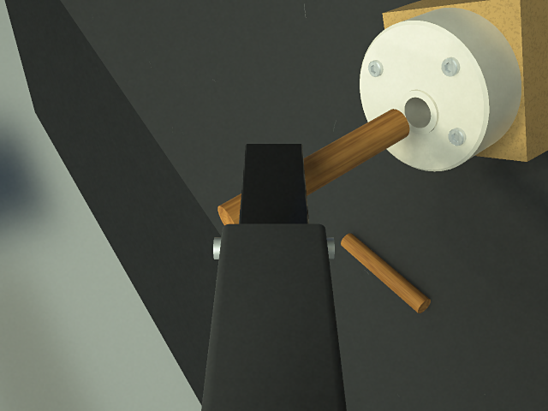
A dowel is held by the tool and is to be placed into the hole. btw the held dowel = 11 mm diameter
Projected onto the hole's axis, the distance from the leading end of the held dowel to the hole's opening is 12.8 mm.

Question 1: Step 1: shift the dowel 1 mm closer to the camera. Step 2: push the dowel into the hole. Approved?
Not yet. That move goes the wrong way. Swing the dowel's tail end 2° up in the image and 11° closer to the camera, pivoting on its tip. Move the dowel 1 mm farther from the camera. Then guide it straight in.
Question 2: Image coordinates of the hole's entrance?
[417, 112]
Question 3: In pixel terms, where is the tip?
[398, 123]
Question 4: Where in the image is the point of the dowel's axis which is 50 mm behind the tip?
[282, 190]
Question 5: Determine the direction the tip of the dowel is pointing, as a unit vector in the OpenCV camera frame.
[0.81, -0.47, 0.35]
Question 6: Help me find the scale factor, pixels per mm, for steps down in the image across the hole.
2.8
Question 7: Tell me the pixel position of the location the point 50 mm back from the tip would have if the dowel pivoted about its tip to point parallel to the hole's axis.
[292, 177]
